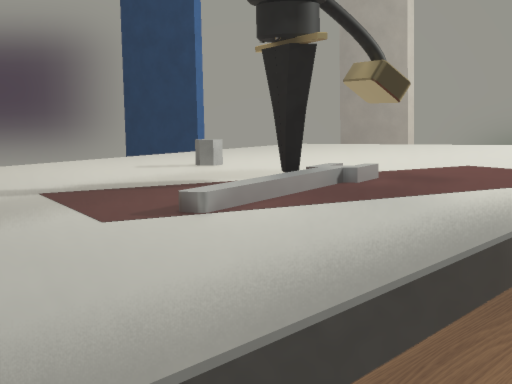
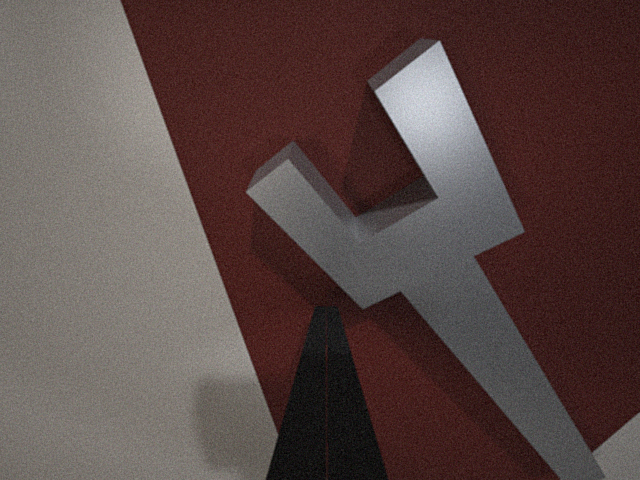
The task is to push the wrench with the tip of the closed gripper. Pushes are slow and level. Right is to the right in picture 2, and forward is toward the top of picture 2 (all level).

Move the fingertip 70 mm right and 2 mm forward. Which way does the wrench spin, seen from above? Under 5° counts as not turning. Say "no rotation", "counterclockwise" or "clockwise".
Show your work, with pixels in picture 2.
The push goes from (326, 316) to (525, 314).
In picture 2, it goes mostly right.
The center of mass is at (504, 364).
The push's line passes above the center of mass.
Pushing right, above the center of mass, turns it clockwise.
Answer: clockwise

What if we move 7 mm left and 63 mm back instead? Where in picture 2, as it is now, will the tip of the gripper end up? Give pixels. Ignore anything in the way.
(309, 402)

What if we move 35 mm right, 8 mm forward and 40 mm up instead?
(474, 428)

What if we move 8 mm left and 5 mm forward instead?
(302, 306)

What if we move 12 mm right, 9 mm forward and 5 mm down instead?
(360, 289)
